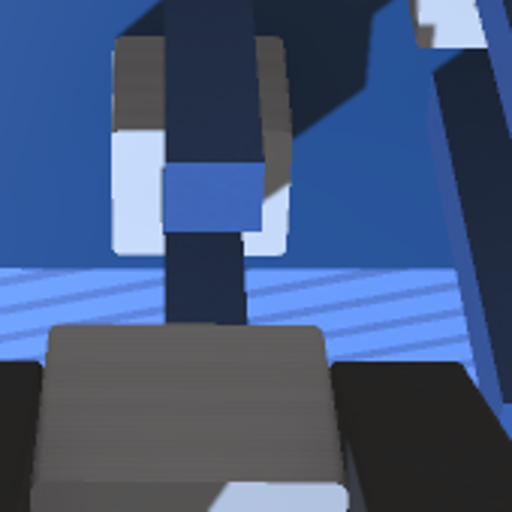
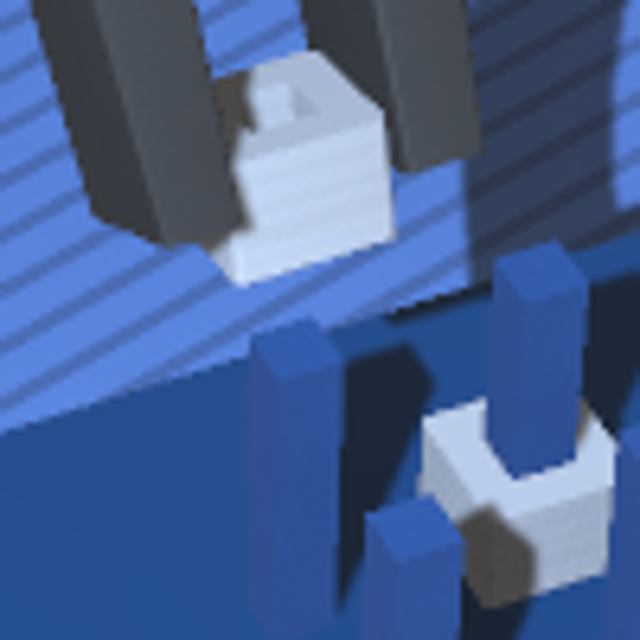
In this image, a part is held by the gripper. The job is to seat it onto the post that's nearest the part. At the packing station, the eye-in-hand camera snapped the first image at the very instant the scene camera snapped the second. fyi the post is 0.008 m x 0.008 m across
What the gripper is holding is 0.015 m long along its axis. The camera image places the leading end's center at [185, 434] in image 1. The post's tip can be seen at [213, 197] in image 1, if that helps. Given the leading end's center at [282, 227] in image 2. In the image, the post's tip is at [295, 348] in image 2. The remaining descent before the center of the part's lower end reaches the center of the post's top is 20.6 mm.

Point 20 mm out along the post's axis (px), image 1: [222, 414]
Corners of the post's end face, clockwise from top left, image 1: [164, 163], [264, 163], [261, 231], [164, 231]
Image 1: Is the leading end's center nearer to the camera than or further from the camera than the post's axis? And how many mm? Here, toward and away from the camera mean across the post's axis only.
Further, 1 mm
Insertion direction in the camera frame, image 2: [0.02, 0.66, 0.75]
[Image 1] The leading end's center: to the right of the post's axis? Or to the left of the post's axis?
Left
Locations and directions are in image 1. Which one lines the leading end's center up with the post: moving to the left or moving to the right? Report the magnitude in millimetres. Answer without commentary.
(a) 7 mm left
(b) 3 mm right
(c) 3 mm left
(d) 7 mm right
b
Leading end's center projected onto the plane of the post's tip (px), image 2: [280, 363]
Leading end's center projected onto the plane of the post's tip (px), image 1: [181, 210]
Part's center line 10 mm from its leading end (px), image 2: [274, 146]
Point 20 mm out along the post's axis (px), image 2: [299, 216]
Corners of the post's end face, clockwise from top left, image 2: [248, 335], [313, 315], [343, 360], [278, 381]
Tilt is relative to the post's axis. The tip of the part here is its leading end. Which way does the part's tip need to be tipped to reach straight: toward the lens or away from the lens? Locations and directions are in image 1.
Toward the lens, by 14°.
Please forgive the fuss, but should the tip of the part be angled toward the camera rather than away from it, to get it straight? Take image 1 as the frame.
Yes
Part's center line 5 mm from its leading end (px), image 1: [186, 487]
